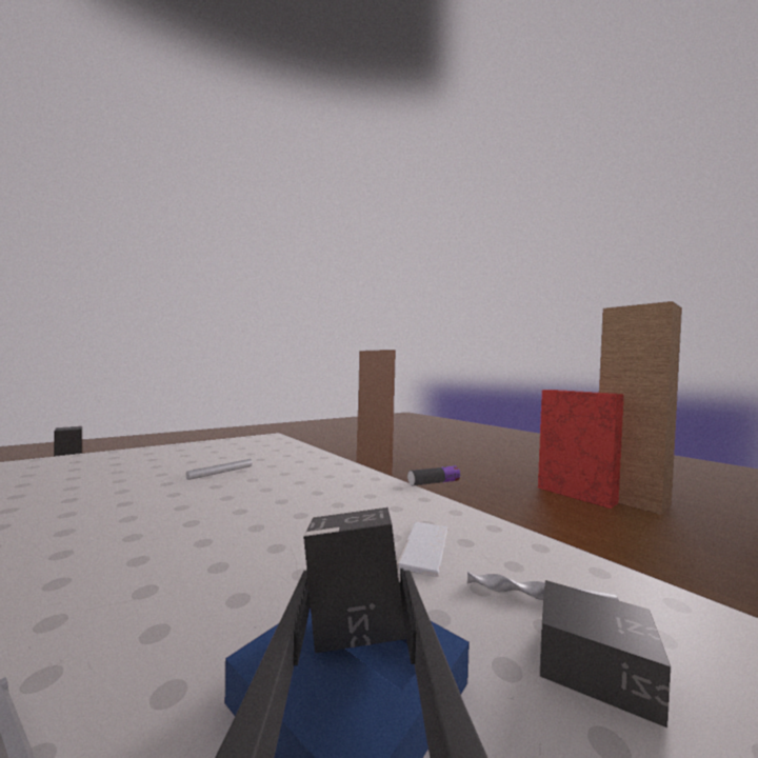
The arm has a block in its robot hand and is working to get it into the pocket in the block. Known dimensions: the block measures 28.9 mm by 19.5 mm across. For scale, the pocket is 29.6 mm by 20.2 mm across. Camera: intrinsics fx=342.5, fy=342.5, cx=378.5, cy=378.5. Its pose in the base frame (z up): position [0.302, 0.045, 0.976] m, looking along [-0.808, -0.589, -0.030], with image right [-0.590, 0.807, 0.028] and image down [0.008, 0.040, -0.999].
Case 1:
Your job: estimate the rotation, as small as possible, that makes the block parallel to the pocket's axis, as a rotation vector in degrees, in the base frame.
[-11, 0, 0]
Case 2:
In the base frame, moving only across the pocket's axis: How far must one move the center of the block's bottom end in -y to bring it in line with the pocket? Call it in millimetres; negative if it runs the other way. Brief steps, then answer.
Move right ≈ 7.4 mm, along [-0.59, 0.81, 0.00]
Move away from the camera ≈ 0.0 mm, along [-0.81, -0.59, 0.00]
y: 7.4 × 0.81 + 0.0 × -0.59 = 6.0 mm
Final answer: -6.0
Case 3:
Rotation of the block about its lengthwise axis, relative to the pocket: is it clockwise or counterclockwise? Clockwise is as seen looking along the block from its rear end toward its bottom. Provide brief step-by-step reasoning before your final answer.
Across its bottom, its midline runs from (318, 633) to (402, 620)
Matched to the pocket, that would run from (332, 615) to (394, 641)
So it's rolled about 41° counterclockwise
Final answer: Counterclockwise
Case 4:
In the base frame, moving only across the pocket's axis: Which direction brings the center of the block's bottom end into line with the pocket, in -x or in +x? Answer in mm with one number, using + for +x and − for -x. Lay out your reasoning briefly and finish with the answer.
Move right ≈ 7.4 mm, along [-0.59, 0.81, 0.00]
Move away from the camera ≈ 0.0 mm, along [-0.81, -0.59, 0.00]
x: 7.4 × -0.59 + 0.0 × -0.81 = -4.4 mm
Final answer: -4.4
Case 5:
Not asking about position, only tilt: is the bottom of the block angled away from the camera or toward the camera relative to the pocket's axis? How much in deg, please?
7 degrees toward
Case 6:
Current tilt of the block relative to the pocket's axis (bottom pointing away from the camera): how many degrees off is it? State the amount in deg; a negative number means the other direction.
-7
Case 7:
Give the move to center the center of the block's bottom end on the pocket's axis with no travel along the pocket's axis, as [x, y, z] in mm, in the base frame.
[-4.4, 6.0, 0.0]
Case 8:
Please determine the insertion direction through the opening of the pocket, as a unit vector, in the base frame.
[0.00, 0.00, -1.00]
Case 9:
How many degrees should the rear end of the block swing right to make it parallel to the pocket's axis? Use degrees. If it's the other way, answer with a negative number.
8
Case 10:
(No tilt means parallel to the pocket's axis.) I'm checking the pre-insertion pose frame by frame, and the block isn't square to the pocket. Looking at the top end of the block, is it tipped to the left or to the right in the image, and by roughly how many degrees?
To the left, about 8°
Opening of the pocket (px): (382, 640)
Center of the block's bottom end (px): (361, 627)
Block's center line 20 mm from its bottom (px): (354, 566)
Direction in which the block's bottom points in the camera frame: [0.12, 0.99, -0.08]
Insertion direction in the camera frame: [-0.03, 1.00, 0.03]
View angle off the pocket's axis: 51 degrees
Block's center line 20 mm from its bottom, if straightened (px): (362, 570)
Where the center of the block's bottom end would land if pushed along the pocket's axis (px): (360, 639)
